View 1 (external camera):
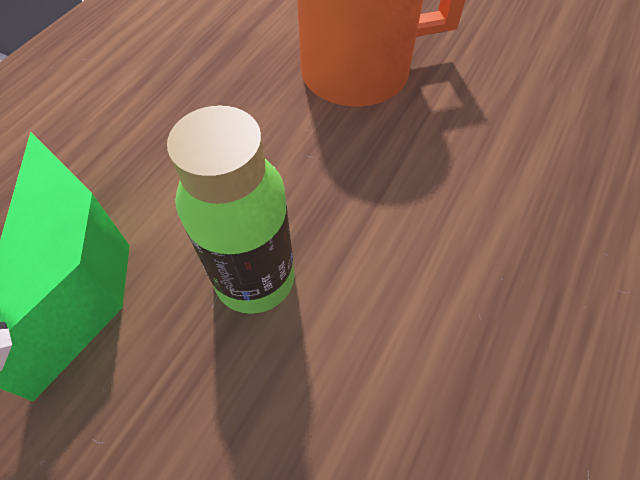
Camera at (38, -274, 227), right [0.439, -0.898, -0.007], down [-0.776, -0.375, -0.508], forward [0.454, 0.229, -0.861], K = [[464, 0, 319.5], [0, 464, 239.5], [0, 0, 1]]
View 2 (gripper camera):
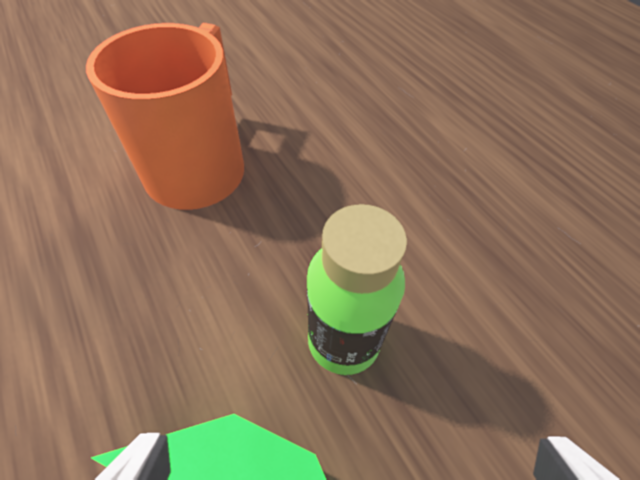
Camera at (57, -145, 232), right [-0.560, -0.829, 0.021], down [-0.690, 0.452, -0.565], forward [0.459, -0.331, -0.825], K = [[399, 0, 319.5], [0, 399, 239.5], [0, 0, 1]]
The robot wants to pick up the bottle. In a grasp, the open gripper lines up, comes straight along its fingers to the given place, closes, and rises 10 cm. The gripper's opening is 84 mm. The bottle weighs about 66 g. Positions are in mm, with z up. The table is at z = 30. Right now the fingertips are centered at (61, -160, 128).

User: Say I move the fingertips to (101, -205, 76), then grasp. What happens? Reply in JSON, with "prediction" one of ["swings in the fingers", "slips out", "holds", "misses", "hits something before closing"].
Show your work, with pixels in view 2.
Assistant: Open fingertips: (271, 311) and (470, 314)
Their height above the table: 46 mm
Way in: clear.
The fingers overlap it by 20 mm from their tips.
Width at the pads: 36 mm
Once gripped, the pads press on it about 15° from head-on.
Weight: about 66 g
Center of mass: (351, 303)
The pads can hold that.
Answer: {"prediction": "holds"}

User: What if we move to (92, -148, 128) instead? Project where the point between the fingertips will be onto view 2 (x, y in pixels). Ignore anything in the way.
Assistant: (245, 370)

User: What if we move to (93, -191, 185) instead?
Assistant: (417, 132)
